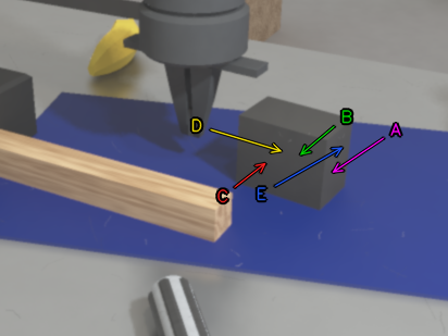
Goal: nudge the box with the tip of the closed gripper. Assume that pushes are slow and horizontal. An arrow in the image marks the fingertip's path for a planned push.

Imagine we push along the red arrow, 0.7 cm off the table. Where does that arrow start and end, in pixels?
From (234, 187) to (264, 163)

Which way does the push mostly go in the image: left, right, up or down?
right

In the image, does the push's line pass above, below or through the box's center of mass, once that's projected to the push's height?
Above it

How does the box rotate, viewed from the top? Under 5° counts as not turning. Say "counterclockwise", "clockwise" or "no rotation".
clockwise
